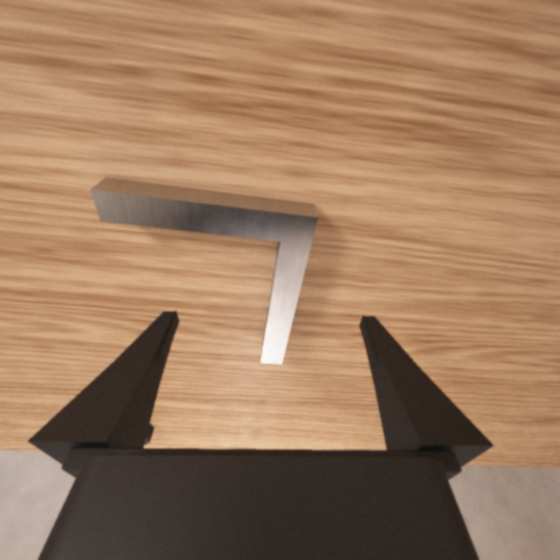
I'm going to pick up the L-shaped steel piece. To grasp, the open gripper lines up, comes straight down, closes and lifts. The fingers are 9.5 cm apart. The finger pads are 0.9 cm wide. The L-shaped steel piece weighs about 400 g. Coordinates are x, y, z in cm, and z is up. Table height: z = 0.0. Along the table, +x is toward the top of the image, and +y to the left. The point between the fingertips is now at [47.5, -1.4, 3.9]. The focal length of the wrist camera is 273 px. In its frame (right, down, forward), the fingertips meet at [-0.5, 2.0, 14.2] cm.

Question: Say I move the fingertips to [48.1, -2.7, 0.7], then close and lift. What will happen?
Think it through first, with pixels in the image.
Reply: Open fingertips: [214, 269] and [373, 273]
Their height above the table: 0.7 cm
Way in: clear.
The fingers overlap it by 0.8 cm from their tips.
Width at the pads: 1.6 cm
Once gripped, the pads press on it about 5° from head-on.
Weight: about 400 g
Center of mass: [252, 267], 2.1 cm horizontally from the middle of where it's gripped
The pads can hold that.
Answer: It's held firmly, and lifts cleanly.
